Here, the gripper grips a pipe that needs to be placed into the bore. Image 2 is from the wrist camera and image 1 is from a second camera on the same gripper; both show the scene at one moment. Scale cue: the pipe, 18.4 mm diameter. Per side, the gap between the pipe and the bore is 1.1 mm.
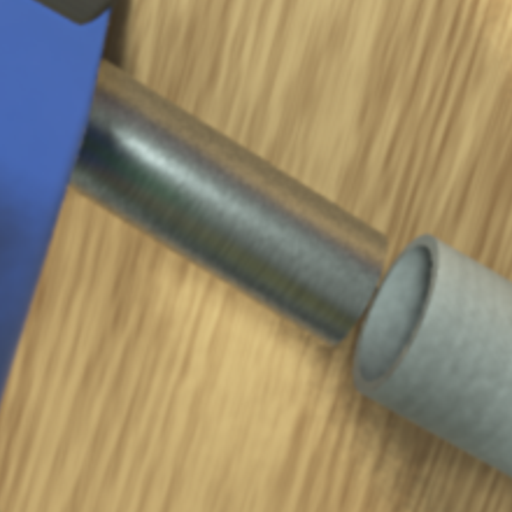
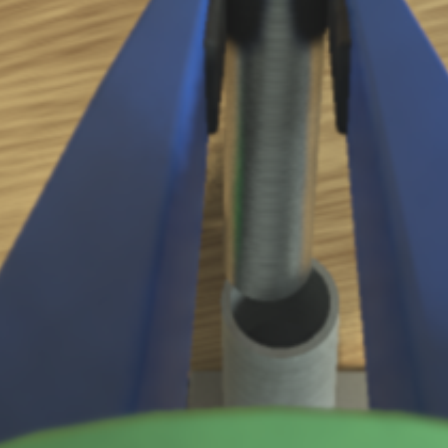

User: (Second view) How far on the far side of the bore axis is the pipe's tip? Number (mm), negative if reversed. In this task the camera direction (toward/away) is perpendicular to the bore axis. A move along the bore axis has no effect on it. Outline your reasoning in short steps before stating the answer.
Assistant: The second view: leading end at (267, 260), bore at (280, 299)
The first view: leading end at (355, 288), bore at (395, 310)
Let g be the gap along the axis, d the offset away from the second view's camera, and s the offset to the right in the second view
s ≈ -2.8 mm
In the second view it looks 6.9 mm out along the axis: 0.6 g + 0.8 d + 0.01 s = 6.9
In the first view it looks 6.8 mm out along the axis: 0.94 g + 0.29 d - 0.17 s = 6.8
Solving: g = 5.3 mm, d = 4.7 mm
Answer: 4.7

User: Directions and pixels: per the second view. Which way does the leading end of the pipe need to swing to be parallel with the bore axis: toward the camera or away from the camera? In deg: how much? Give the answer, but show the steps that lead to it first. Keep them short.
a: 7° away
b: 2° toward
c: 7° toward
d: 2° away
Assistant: If it were straight, the pipe would be seen about 39° from end-on
It's seen about 41° from end-on
Its rear end leans 41 - 39 = 2° away from the camera, so its leading end points toward the camera
Answer: d

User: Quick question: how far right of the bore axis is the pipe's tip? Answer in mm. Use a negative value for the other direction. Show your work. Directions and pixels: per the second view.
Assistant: Leading end at (267, 260), bore at (280, 299)
Gap along the axis ≈ 5.3 mm
Pushed straight in, it lands at (267, 278)
Its miss has a component of 13.4 px left
Scale that way ≈ 4.82 px/mm
Offset = 13.4 / 4.82 = 2.8 mm
Answer: -2.8

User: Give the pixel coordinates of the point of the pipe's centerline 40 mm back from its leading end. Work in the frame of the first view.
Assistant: (137, 153)

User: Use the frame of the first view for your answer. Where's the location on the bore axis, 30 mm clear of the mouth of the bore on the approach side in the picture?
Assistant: (224, 213)

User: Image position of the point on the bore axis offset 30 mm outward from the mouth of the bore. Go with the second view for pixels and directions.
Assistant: (281, 189)

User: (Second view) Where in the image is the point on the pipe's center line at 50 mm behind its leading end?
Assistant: (274, 61)

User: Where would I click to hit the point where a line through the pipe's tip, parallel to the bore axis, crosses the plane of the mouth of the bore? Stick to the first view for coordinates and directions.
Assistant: (384, 305)

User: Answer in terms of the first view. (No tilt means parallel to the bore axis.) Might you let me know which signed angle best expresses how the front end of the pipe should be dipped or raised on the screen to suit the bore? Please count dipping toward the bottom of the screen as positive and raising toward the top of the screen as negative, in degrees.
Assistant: -2°

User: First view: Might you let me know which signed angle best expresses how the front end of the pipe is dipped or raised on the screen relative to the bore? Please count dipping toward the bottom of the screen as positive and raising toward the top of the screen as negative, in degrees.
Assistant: +2°
